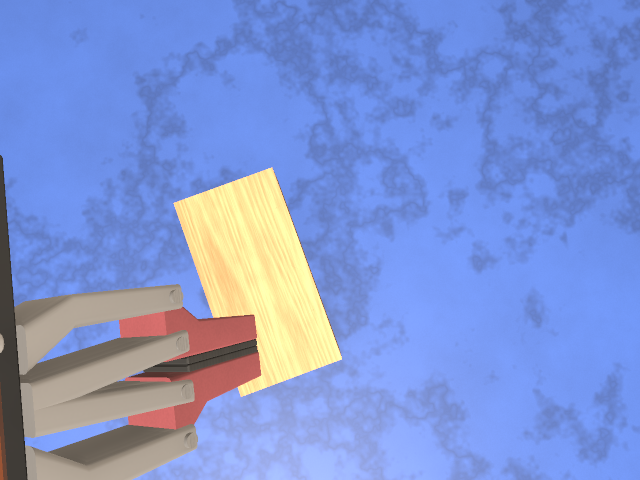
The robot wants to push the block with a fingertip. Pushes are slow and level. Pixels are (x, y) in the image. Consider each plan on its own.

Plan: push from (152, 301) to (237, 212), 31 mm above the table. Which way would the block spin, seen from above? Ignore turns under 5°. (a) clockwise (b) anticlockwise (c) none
a

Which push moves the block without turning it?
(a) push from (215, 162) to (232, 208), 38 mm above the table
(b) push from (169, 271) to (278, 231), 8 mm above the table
(a)

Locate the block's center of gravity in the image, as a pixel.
(261, 279)
